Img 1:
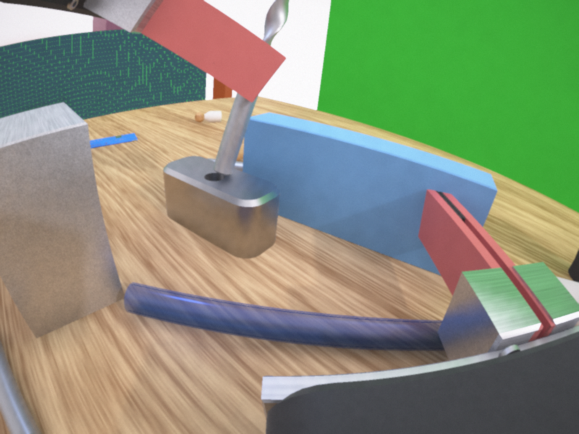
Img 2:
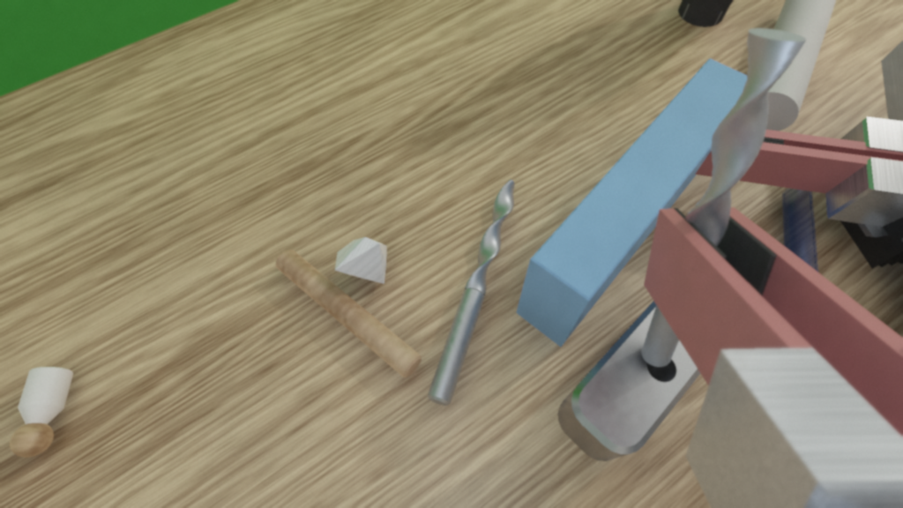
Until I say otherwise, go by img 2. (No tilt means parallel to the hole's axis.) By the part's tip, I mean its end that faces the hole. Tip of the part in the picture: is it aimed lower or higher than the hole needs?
lower
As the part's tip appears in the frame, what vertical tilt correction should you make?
Tip tilted up
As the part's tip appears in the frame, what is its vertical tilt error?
Tip tilted down
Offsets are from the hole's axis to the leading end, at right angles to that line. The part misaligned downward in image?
No
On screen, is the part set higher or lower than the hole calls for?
higher
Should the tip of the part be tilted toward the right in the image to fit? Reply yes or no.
no
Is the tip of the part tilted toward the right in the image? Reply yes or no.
yes
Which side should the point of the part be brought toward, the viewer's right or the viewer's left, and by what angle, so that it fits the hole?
The viewer's left, 4.9°
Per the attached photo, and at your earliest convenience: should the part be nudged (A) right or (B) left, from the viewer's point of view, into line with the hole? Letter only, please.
A
